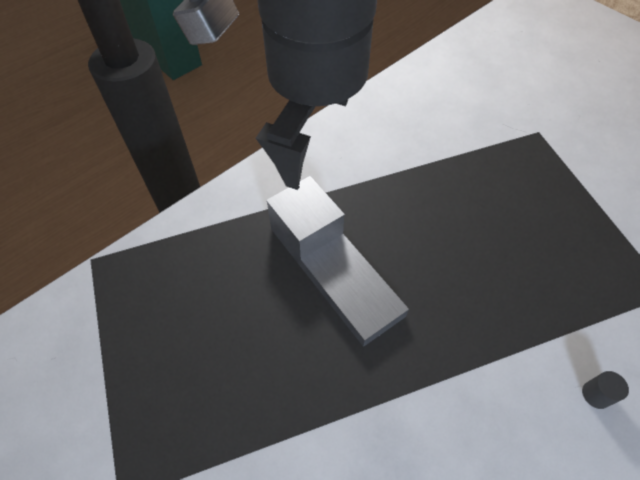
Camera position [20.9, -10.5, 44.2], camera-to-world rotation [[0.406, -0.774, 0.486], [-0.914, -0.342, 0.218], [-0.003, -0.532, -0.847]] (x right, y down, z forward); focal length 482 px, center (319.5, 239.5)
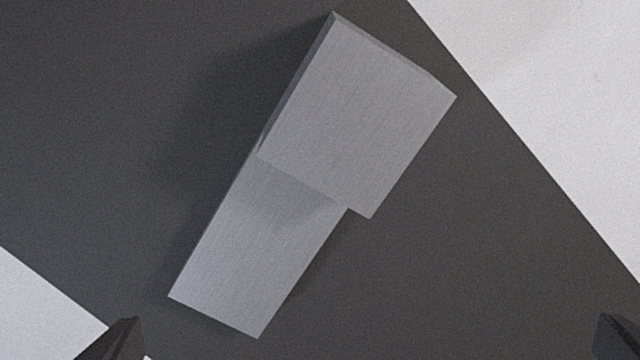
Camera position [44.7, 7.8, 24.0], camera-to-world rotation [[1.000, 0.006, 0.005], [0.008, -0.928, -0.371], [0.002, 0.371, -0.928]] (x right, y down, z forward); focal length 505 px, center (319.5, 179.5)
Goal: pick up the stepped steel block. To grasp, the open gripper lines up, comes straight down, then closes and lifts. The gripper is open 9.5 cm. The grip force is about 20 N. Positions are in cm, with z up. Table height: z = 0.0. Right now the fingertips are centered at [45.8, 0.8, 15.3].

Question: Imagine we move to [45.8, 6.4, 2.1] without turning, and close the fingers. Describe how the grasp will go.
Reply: It slips out of the fingers as they lift.

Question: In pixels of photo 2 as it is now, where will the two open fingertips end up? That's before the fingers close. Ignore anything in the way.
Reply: [230, 14] and [461, 12]

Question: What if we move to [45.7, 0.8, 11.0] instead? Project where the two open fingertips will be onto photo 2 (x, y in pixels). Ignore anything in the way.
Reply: [187, 236] and [514, 234]

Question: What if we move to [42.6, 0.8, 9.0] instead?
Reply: [107, 207] and [398, 205]

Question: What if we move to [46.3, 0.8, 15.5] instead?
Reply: [165, 338] and [621, 335]

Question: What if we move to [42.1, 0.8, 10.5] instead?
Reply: [73, 227] and [389, 224]
